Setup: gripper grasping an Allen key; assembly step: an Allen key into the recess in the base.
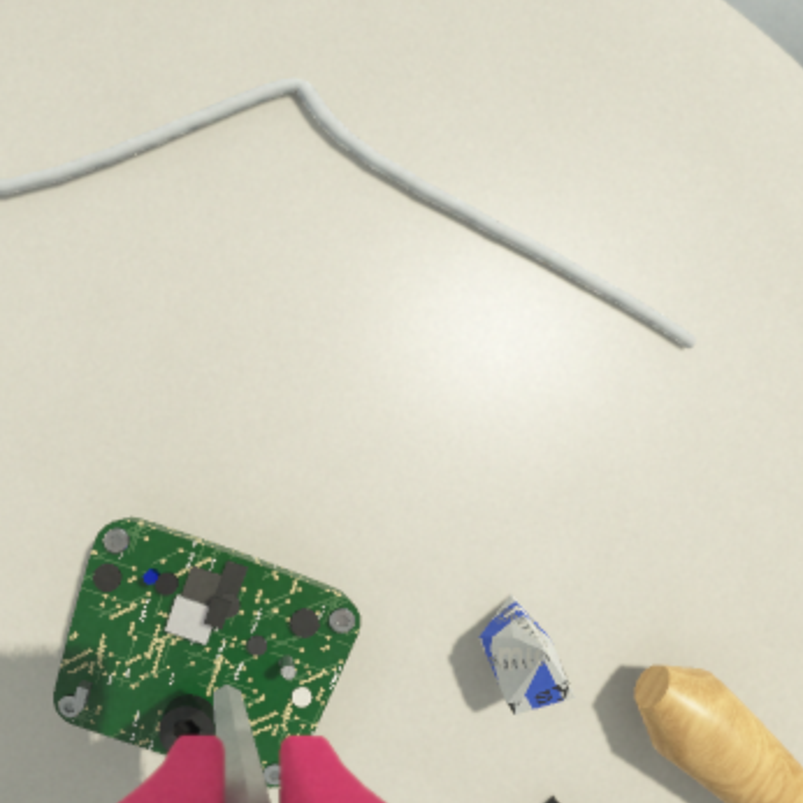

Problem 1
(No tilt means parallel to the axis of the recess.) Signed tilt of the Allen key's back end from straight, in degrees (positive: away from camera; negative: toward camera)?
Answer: -6°
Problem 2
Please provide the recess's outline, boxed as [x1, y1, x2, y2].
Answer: [173, 721, 199, 744]
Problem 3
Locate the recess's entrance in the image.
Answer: (186, 733)
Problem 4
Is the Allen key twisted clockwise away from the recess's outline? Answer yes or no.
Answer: No
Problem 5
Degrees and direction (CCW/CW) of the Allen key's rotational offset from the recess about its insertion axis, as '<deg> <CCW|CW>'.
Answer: 20 CCW
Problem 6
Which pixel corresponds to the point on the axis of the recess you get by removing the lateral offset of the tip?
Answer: (178, 767)
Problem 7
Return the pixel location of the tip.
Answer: (227, 698)
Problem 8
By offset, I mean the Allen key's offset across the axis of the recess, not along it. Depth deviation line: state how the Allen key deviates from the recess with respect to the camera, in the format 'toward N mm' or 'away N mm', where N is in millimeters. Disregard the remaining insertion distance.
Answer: toward 18 mm
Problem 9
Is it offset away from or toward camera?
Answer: Toward
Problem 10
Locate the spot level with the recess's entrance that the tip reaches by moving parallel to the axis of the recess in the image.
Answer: (230, 671)
